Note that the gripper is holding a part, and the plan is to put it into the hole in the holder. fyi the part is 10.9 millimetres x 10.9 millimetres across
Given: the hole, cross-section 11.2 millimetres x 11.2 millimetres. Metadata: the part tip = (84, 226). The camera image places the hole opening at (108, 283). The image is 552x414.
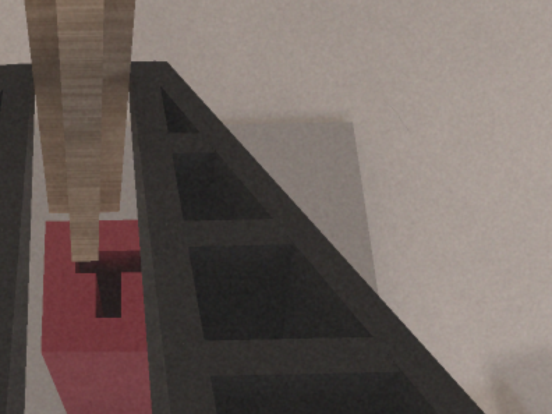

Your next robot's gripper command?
Swing the part's top 3.0 degrees left and 3.6 degrees to the far side, pivoting on its tip. Move the part 0.0022 m right and 0.0033 m to the near side. Then push it straight in.
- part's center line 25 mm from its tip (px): (83, 170)
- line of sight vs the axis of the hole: 16.9 degrees
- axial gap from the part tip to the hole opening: 0.0197 m
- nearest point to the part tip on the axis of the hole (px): (102, 244)
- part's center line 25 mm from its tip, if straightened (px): (71, 161)
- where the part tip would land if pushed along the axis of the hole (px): (92, 266)
